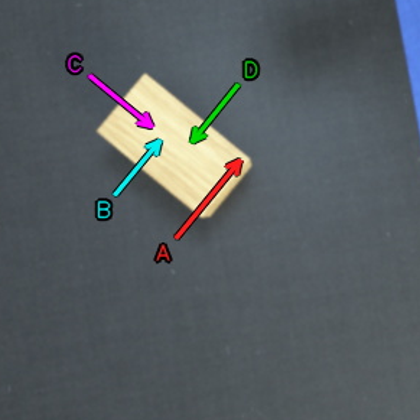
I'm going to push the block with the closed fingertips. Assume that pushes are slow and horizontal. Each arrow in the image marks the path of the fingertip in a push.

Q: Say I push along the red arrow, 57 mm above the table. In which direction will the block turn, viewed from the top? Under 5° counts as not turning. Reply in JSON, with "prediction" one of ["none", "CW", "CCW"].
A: {"prediction": "CCW"}
